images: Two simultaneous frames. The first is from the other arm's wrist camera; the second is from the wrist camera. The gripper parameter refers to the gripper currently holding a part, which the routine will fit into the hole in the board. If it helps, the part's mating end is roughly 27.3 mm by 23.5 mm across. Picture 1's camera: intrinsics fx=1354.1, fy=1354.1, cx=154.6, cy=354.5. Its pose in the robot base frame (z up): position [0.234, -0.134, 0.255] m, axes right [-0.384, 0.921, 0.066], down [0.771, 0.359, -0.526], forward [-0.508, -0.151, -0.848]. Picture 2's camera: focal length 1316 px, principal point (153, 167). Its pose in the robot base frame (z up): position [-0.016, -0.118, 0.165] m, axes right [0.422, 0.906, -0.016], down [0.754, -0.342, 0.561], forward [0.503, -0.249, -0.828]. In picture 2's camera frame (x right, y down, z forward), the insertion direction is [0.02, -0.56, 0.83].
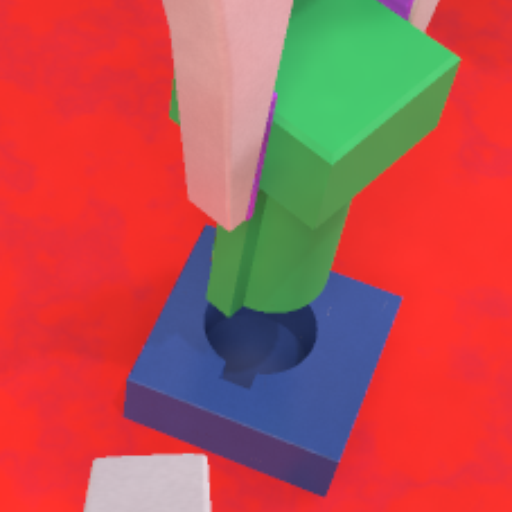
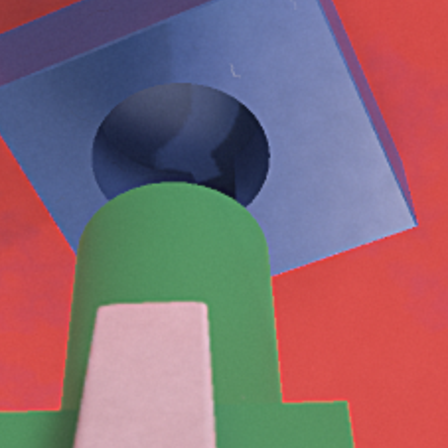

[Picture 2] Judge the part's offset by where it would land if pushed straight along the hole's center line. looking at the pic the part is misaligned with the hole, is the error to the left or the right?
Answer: to the left
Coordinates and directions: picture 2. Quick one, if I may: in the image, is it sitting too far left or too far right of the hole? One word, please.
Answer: left
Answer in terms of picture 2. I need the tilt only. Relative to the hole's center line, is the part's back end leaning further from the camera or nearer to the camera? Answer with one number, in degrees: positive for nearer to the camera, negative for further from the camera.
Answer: 0
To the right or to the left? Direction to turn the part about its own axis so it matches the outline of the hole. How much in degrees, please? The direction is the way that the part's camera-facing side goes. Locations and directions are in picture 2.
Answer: left, 22 degrees
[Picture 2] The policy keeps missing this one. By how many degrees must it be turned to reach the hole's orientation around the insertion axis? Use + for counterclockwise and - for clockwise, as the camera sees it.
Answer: 22°
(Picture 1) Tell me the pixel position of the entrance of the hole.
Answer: (260, 325)
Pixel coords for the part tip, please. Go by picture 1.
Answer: (270, 263)
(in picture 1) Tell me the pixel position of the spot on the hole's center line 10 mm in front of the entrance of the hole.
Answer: (267, 298)
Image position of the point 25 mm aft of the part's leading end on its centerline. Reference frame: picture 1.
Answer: (289, 183)
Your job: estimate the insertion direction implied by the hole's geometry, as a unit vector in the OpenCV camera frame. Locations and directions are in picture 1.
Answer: [-0.07, 0.53, 0.85]
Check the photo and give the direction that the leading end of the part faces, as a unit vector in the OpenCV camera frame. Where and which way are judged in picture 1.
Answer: [-0.07, 0.53, 0.85]
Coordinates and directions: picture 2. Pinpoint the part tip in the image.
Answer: (172, 261)
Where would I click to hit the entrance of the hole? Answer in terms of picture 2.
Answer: (180, 159)
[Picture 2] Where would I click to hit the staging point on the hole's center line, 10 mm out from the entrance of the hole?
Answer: (180, 202)
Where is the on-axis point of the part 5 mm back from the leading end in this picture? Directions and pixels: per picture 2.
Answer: (172, 287)
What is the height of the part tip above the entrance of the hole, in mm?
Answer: 21.7 mm
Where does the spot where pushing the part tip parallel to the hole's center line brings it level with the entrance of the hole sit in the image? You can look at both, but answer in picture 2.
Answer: (173, 162)
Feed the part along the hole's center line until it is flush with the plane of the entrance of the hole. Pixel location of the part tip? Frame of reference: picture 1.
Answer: (256, 323)
